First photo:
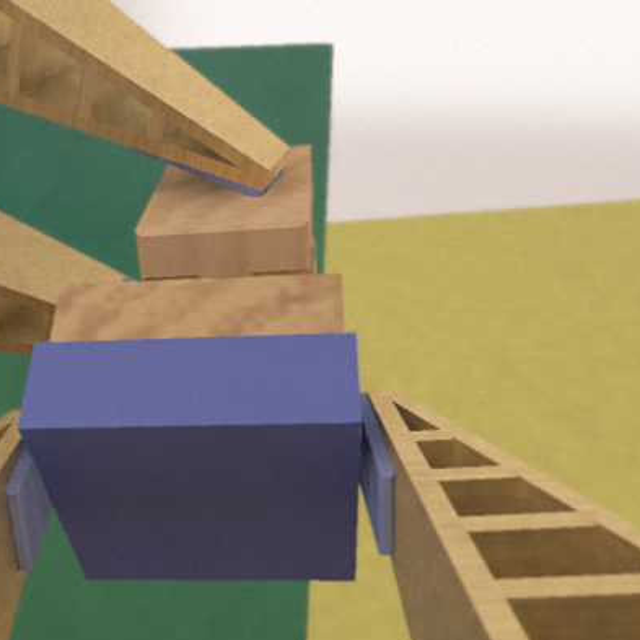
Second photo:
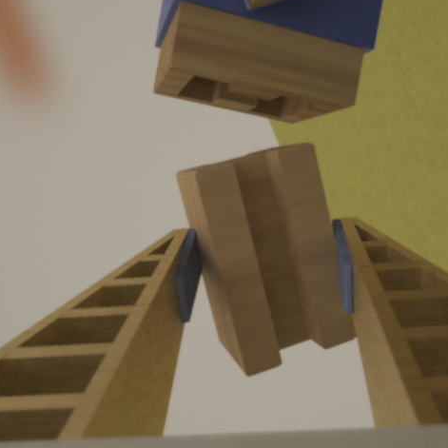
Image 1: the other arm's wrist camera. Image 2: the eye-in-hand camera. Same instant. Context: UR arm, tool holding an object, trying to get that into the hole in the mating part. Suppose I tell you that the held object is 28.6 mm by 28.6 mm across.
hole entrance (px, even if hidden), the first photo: (212, 365)
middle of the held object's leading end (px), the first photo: (227, 307)
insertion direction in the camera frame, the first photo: [-0.07, 0.80, -0.60]
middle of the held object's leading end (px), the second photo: (238, 157)
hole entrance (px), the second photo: (243, 99)
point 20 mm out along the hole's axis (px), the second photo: (229, 180)
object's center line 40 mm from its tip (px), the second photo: (275, 308)
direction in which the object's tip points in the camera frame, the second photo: [-0.24, -0.96, -0.14]
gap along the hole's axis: 13.9 mm
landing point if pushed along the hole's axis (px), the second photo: (248, 101)
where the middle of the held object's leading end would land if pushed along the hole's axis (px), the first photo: (224, 371)

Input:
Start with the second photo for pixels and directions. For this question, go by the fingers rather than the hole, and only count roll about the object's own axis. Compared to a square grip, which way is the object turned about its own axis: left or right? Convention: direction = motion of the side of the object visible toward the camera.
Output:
right

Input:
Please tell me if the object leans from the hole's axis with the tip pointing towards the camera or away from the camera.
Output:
towards

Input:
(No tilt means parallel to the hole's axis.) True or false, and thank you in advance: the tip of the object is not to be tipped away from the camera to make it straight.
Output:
False

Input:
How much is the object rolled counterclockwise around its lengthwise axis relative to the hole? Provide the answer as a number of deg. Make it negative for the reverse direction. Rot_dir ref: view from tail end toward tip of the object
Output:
-1

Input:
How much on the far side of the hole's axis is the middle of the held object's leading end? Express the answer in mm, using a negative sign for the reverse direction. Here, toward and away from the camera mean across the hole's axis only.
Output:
+2.1

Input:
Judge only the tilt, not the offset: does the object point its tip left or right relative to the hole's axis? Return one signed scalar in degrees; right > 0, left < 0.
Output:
-24

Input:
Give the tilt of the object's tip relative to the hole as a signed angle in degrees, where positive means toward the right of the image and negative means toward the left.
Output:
-24°

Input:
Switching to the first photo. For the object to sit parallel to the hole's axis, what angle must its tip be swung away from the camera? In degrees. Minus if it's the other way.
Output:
+24

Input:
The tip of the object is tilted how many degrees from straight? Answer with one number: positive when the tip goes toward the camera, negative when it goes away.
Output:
+24°

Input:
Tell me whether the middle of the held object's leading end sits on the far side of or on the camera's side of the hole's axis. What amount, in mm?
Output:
far side, 1.6 mm

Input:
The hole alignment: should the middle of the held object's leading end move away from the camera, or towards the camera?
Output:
towards

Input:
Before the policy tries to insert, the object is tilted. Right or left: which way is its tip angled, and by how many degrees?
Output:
Left, 4 degrees

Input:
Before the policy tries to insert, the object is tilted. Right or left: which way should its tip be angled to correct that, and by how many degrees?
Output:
Right, 4 degrees
